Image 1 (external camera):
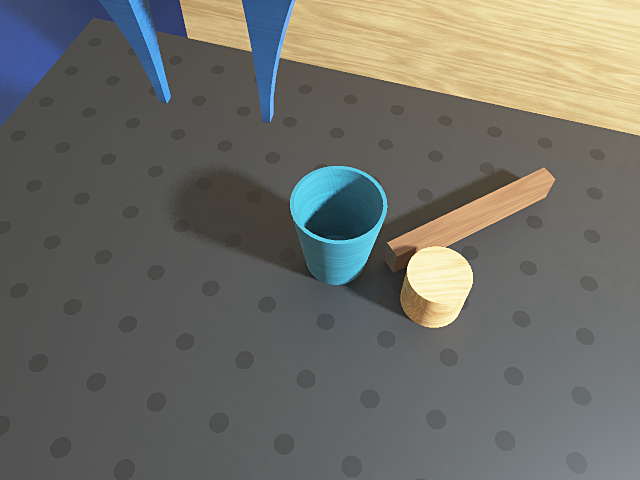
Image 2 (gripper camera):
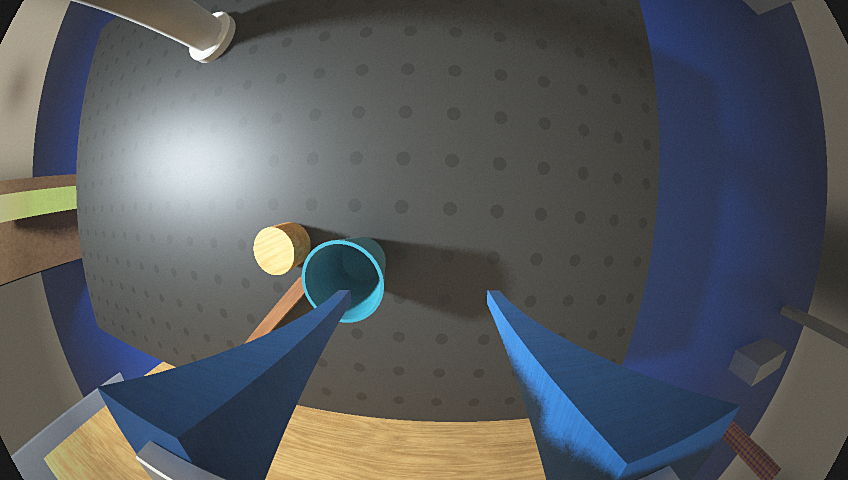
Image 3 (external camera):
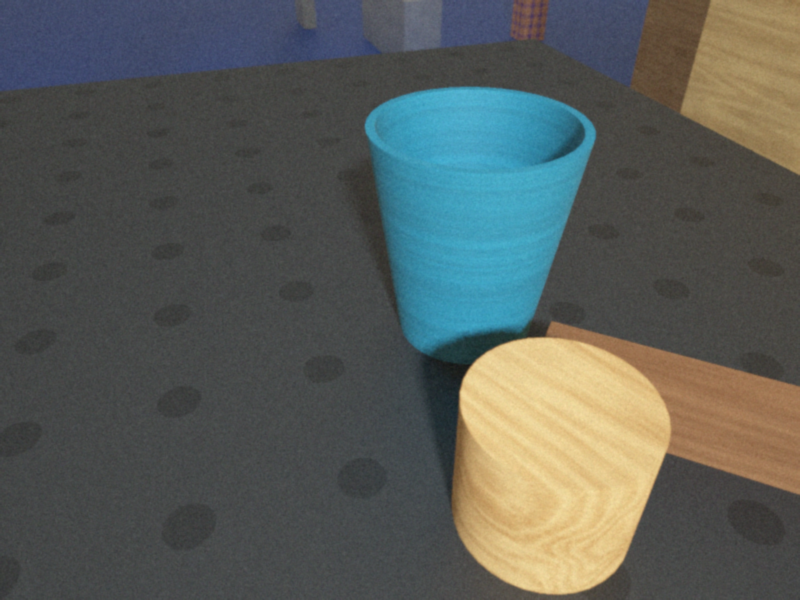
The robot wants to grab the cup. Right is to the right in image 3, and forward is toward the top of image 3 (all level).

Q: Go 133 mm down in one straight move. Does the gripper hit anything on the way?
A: No
